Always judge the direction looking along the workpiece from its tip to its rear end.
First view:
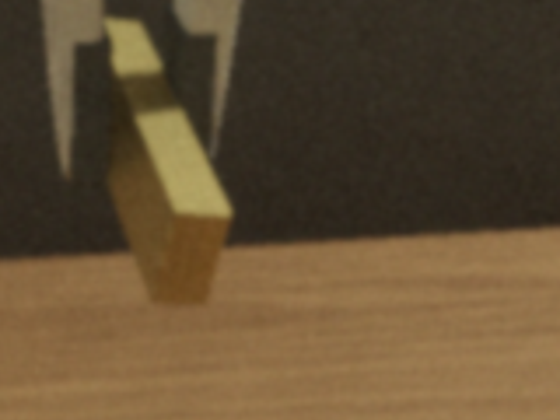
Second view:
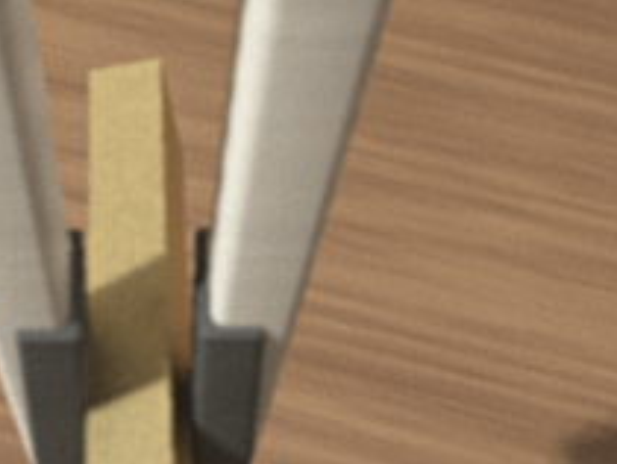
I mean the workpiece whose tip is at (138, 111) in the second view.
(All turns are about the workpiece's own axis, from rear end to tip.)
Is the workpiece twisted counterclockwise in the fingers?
No
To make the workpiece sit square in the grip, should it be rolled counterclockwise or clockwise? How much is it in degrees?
12° counterclockwise
